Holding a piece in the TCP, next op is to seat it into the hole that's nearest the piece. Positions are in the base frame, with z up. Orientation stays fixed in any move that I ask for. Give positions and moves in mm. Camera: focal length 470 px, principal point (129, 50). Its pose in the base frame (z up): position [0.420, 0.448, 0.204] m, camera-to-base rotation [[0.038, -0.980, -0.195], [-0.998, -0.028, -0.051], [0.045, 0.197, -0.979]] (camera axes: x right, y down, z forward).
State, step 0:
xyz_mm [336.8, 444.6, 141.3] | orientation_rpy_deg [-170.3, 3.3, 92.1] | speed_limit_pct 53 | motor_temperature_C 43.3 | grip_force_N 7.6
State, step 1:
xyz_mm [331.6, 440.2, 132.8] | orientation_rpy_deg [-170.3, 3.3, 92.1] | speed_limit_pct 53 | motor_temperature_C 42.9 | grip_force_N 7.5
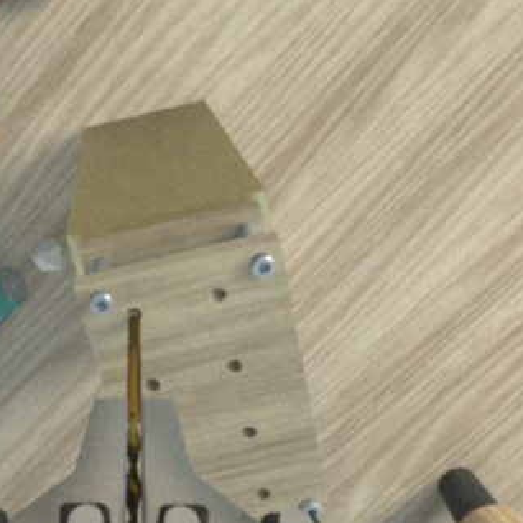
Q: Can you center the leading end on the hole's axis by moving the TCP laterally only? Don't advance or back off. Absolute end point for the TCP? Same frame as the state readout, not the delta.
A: [332.4, 440.5, 132.8]
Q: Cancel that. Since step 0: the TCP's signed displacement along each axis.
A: [-5.2, -4.4, -8.5]
